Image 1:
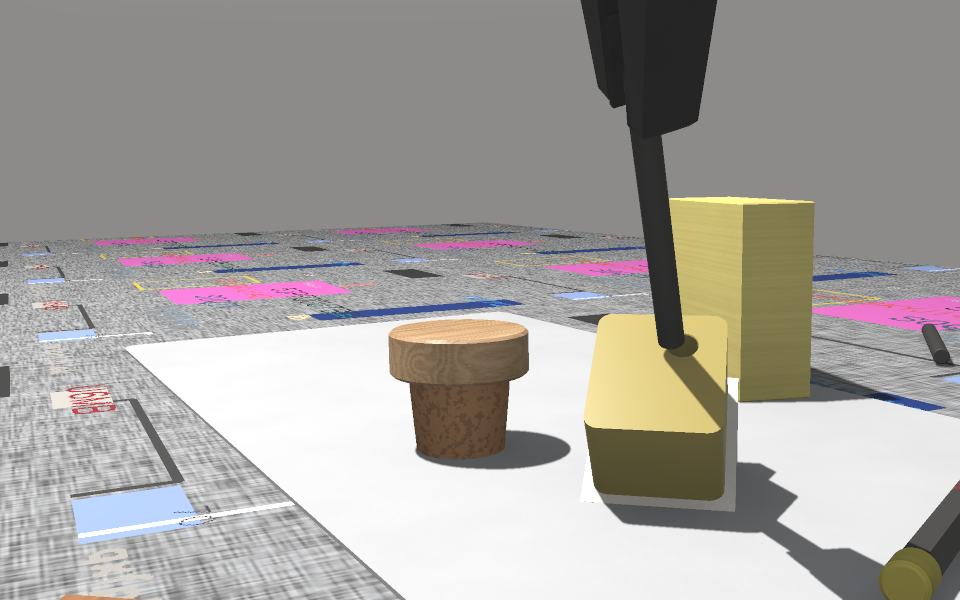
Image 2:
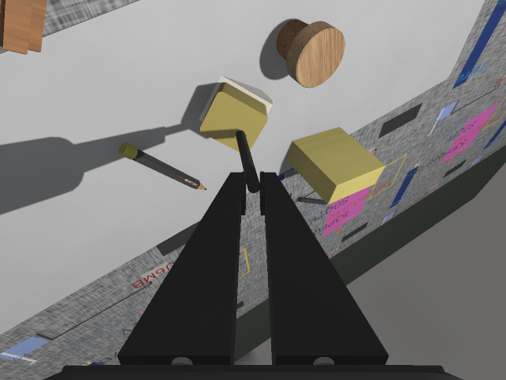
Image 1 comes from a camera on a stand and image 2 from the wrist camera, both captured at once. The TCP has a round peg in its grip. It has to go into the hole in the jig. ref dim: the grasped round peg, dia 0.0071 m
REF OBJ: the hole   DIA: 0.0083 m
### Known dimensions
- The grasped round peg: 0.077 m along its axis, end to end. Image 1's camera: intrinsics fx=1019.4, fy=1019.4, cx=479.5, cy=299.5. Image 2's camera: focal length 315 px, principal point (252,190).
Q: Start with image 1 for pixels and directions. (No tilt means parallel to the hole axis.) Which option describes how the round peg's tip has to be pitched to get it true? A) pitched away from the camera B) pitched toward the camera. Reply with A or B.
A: A
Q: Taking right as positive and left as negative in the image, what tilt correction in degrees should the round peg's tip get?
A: -3.0°
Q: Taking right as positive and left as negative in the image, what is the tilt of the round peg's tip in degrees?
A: 3.0°
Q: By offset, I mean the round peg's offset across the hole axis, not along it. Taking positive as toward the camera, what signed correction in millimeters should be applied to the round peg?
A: -1 mm
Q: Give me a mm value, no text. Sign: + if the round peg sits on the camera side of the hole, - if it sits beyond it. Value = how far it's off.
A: 1
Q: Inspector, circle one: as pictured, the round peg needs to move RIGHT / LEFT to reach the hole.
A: Right
